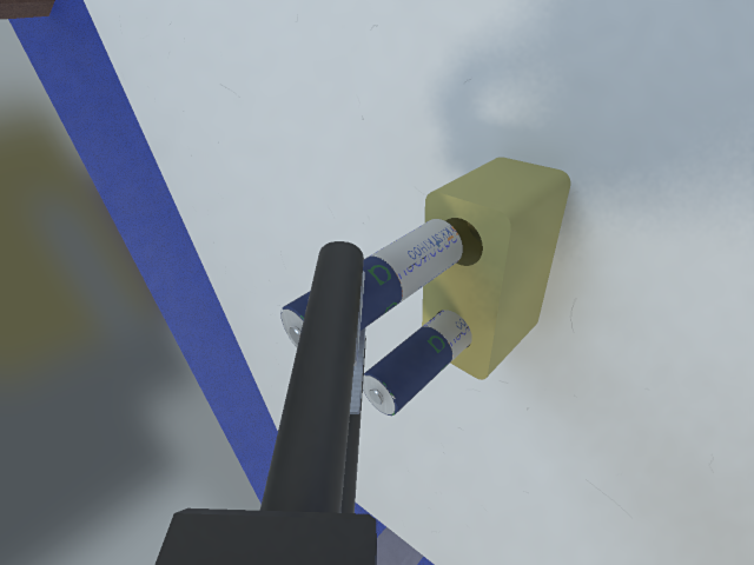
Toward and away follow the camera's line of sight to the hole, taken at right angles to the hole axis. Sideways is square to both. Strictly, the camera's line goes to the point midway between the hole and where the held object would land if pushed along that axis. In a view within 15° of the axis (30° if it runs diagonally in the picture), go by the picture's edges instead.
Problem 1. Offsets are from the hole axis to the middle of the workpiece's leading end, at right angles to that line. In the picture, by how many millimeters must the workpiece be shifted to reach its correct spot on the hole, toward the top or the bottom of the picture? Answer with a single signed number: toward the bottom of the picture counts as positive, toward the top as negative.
+3.6 mm

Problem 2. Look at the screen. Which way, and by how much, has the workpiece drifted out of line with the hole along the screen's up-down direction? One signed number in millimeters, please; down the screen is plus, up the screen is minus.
-3.6 mm

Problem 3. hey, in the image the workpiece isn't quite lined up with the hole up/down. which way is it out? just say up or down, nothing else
up

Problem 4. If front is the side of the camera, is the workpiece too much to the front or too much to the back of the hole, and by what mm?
Too much to the back, 3.7 mm.

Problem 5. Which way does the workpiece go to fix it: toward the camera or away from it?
Toward the camera, 3.7 mm.

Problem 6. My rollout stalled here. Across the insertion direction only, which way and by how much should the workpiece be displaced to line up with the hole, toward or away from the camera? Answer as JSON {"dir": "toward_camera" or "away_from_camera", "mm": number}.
{"dir": "toward_camera", "mm": 3.7}

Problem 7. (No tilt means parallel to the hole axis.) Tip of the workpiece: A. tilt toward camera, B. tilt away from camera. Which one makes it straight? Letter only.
B

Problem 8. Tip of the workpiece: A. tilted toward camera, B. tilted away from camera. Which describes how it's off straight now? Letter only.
A

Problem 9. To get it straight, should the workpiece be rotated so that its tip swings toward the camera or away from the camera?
Away from the camera
